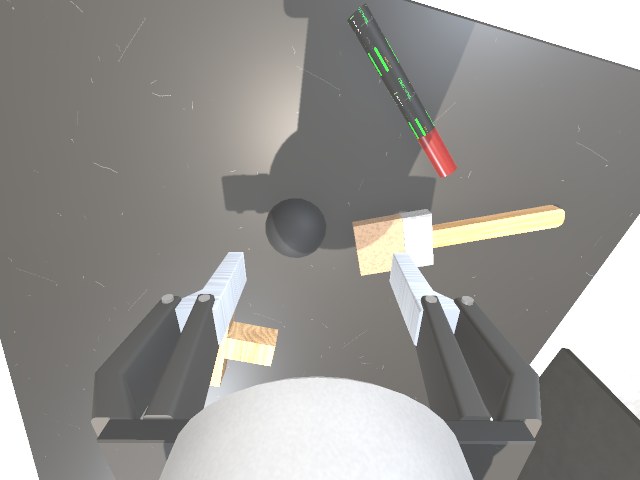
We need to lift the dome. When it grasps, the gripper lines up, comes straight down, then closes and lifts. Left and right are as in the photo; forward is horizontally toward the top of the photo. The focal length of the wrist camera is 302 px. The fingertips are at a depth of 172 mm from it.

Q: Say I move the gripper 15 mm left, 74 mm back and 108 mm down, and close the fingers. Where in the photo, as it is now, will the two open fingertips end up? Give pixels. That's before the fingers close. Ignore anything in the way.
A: (262, 276) and (345, 276)

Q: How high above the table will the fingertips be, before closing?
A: 11 mm

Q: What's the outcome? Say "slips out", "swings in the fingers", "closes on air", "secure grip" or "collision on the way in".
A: closes on air

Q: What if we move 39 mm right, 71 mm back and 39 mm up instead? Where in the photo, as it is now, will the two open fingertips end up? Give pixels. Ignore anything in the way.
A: (313, 414) and (463, 414)

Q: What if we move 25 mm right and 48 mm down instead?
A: (294, 232) and (411, 233)
